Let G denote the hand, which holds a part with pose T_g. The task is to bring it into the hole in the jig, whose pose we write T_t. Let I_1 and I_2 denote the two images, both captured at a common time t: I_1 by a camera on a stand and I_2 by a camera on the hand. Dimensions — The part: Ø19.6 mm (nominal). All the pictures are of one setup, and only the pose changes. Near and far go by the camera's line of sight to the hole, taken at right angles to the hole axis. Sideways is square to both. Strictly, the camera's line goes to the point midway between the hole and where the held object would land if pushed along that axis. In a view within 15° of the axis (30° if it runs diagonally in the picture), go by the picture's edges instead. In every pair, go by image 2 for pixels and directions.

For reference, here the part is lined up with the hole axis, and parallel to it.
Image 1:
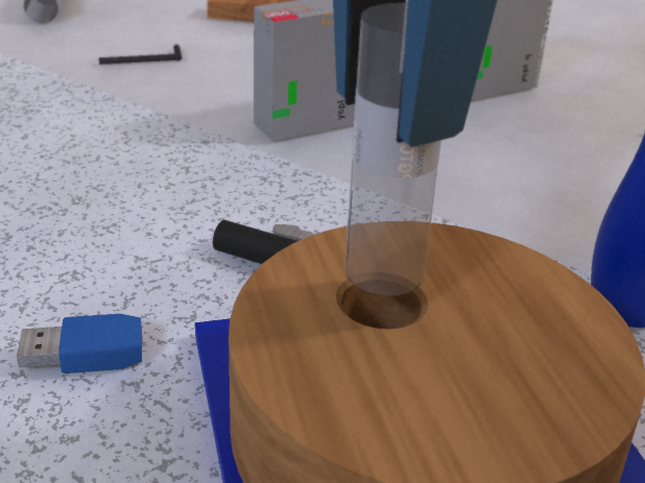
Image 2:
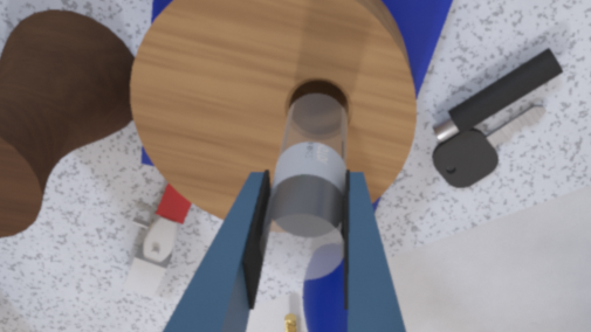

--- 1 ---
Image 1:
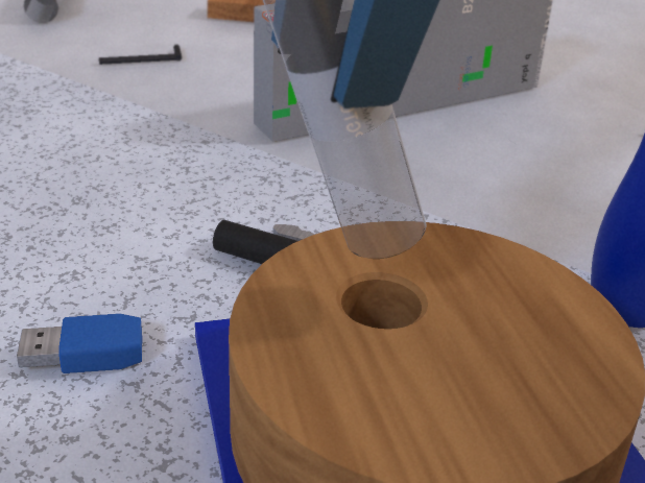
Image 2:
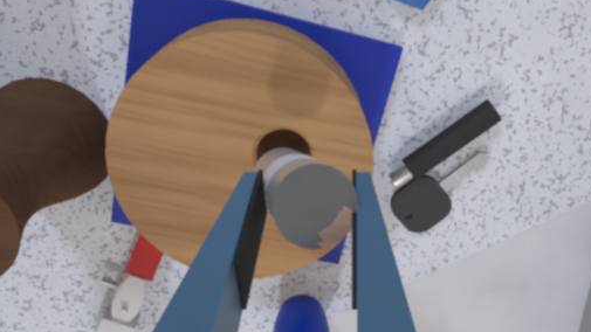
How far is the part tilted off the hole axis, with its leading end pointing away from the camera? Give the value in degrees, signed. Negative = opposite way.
18
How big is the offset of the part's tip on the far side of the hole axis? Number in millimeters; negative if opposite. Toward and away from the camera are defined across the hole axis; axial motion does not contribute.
-0.1
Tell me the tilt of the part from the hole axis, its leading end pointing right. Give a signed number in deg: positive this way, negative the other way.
-7
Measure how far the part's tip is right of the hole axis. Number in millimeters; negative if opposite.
0.2
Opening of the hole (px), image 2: (283,156)
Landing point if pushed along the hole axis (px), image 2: (284,156)

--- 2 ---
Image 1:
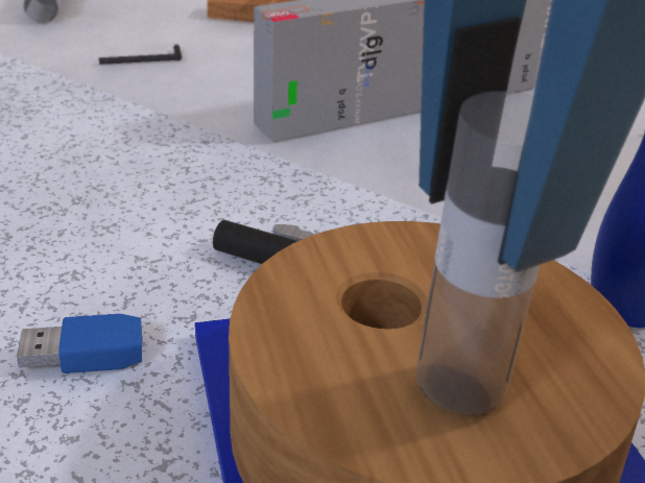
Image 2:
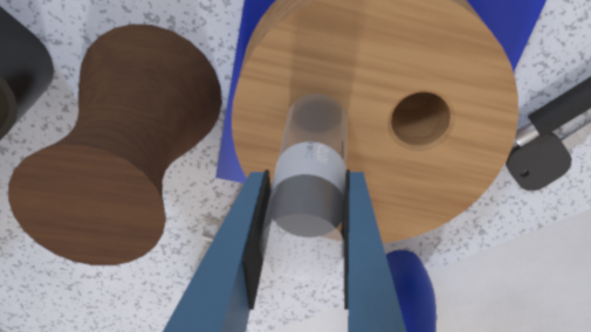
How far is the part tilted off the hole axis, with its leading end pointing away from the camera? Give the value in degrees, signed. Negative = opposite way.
1
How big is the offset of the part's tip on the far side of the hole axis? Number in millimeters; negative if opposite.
-9.1
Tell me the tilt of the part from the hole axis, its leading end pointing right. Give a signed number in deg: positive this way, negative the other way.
3
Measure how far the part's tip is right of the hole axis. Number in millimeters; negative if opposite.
-33.6
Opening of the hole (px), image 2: (421,121)
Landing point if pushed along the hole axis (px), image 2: (317,116)

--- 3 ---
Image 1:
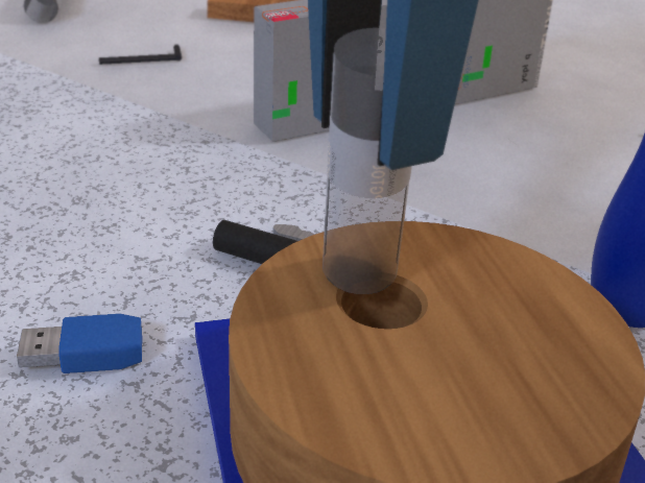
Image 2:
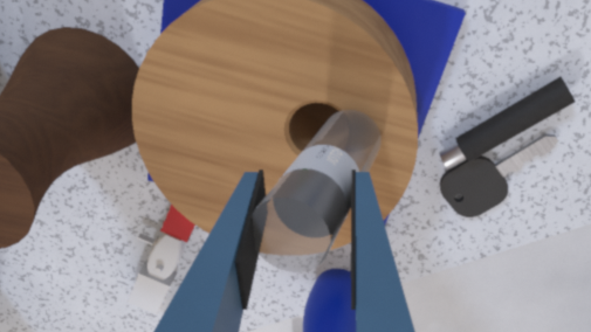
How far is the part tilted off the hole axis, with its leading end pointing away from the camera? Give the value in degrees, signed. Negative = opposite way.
3
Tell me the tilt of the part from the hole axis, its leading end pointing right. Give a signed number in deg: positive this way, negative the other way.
9
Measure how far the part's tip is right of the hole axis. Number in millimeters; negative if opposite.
11.3
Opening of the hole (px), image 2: (318,132)
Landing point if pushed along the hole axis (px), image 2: (352,135)

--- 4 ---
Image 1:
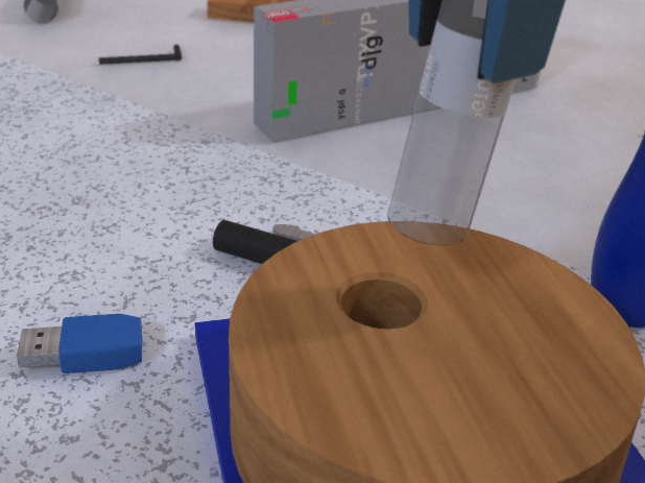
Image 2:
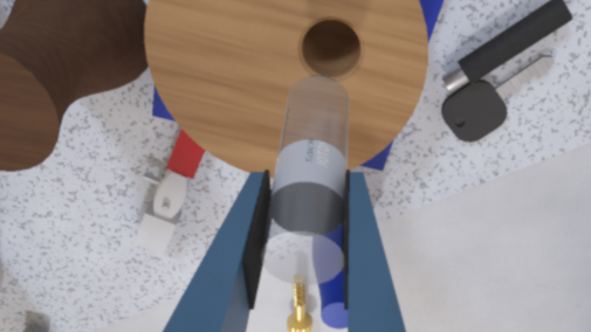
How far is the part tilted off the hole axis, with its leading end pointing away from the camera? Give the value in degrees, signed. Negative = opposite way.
-10
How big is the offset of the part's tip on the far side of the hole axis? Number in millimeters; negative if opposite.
8.9
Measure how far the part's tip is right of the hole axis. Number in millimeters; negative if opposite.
-2.3
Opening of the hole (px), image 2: (331,50)
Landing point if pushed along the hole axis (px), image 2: (321,74)

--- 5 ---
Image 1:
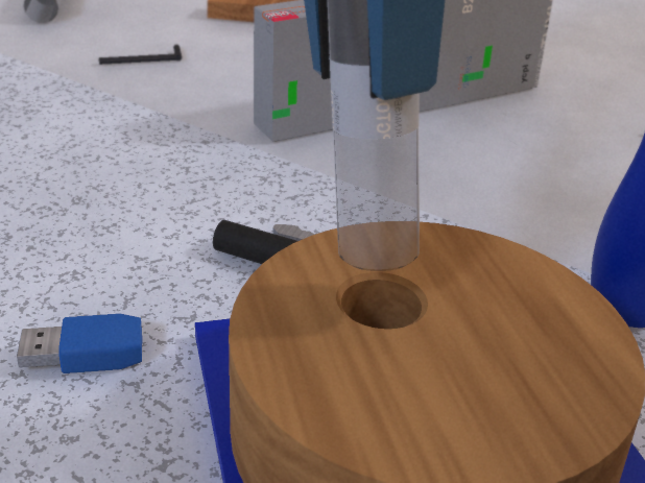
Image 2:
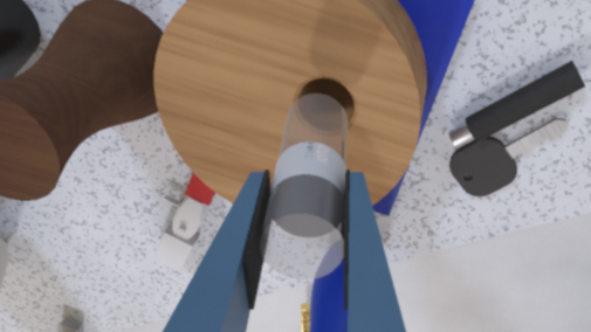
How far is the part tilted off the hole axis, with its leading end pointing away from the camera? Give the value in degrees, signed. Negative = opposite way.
4
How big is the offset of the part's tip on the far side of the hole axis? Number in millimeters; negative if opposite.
-1.8
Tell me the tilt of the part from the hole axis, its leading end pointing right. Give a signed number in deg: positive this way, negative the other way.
-9
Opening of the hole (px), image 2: (325,107)
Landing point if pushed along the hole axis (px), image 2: (326,102)
